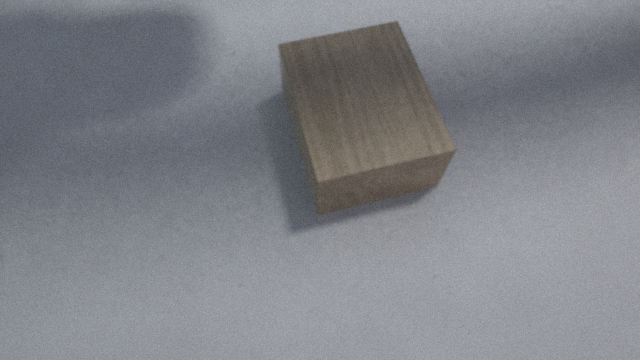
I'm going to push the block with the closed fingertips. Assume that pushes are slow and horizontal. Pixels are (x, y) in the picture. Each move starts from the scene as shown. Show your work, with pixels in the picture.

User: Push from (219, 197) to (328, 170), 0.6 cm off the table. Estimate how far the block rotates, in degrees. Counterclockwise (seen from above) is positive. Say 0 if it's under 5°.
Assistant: Center of mass: (358, 116)
Looking along the push, its line passes 1.7 cm right of the center of mass.
Pushing on the right turns it counterclockwise.
Answer: 17

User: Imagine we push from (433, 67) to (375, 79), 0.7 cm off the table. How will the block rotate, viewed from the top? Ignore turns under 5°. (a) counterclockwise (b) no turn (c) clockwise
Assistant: Center of mass: (358, 116)
Looking along the push, its line passes 2.3 cm right of the center of mass.
Pushing on the right turns it counterclockwise.
Answer: a
